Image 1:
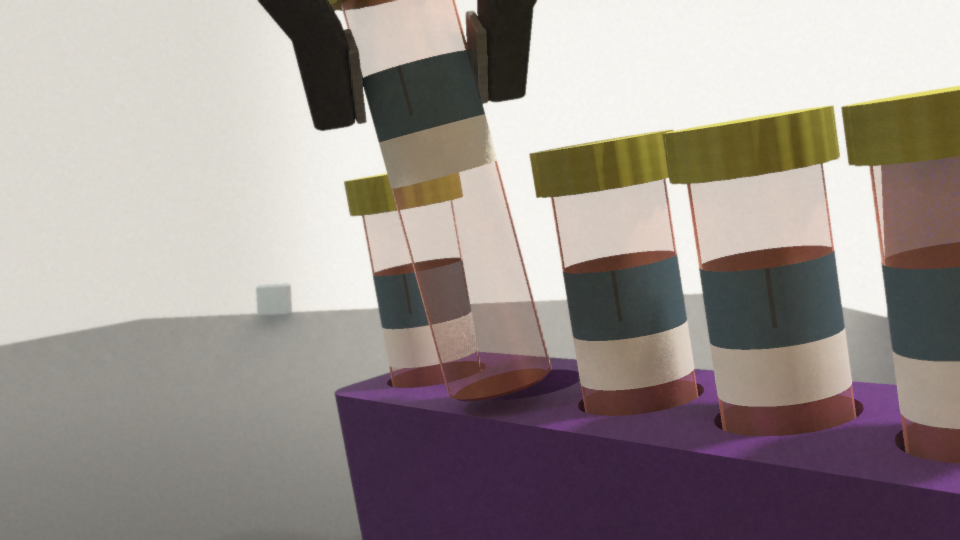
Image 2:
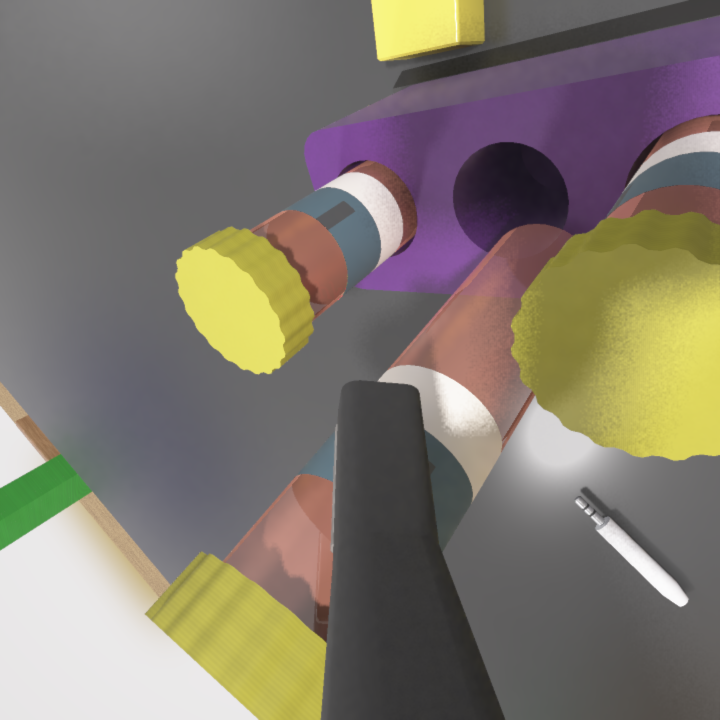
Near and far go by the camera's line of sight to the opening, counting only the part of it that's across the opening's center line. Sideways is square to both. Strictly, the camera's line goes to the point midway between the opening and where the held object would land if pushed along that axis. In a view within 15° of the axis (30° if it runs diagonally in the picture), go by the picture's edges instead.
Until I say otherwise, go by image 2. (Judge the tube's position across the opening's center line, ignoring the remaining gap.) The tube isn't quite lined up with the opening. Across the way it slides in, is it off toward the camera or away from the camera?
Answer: away

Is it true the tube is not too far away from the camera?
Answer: No

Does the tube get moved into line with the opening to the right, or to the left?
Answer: left

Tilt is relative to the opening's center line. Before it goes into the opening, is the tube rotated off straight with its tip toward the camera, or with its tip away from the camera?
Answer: It's rotated with its tip toward the camera.
